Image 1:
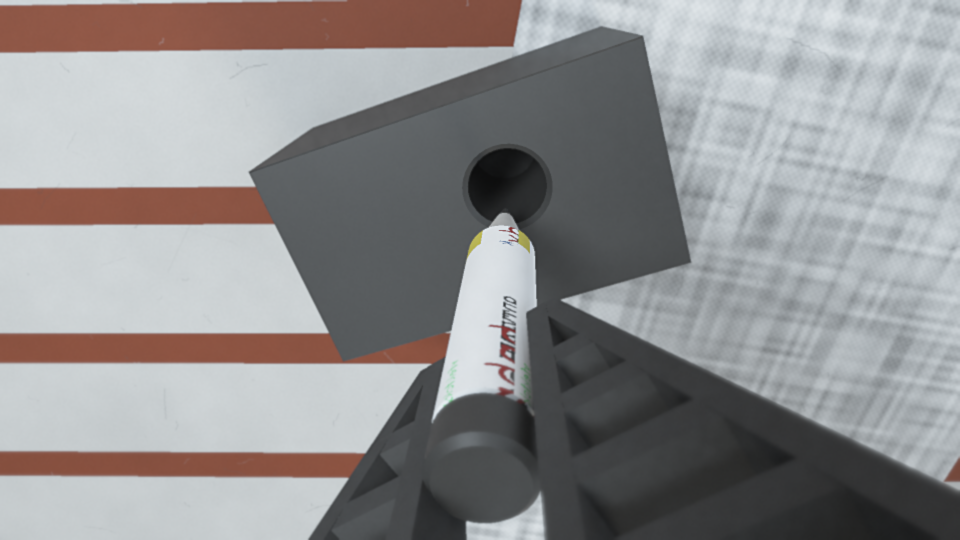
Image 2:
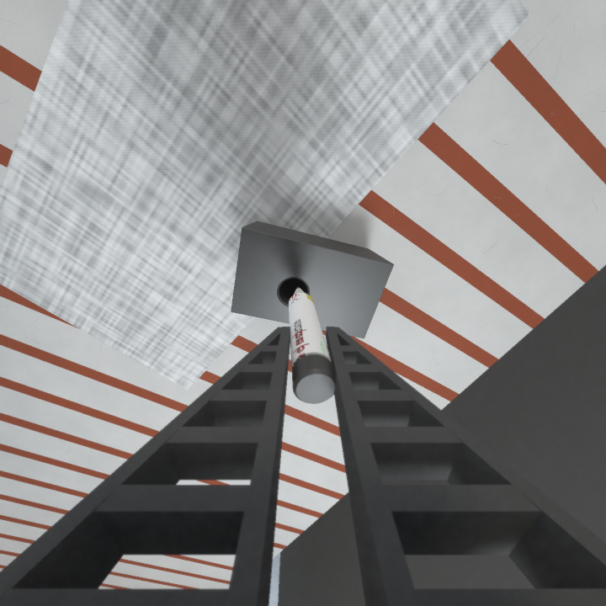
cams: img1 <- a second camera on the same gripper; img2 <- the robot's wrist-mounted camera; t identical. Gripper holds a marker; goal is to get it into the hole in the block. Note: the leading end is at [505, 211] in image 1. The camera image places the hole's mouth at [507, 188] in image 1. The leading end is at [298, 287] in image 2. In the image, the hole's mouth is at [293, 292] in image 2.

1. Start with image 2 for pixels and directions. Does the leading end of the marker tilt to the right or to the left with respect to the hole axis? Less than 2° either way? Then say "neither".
left
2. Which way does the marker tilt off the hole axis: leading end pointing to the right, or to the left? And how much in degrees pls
left, 3°
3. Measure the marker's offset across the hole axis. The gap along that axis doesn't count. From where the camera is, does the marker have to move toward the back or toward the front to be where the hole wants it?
back
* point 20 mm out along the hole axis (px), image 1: [509, 216]
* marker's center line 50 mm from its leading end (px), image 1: [496, 315]
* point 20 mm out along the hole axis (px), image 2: [293, 305]
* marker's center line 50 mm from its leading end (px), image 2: [304, 326]
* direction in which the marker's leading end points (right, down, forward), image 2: [-0.08, -0.40, 0.91]
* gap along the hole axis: 1.4 mm
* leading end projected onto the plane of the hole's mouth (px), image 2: [298, 286]
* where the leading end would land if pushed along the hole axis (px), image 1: [505, 209]
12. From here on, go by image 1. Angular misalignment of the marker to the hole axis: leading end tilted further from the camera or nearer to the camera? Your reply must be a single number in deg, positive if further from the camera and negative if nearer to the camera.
-1
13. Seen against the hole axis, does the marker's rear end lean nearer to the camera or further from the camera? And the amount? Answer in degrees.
further, 1°
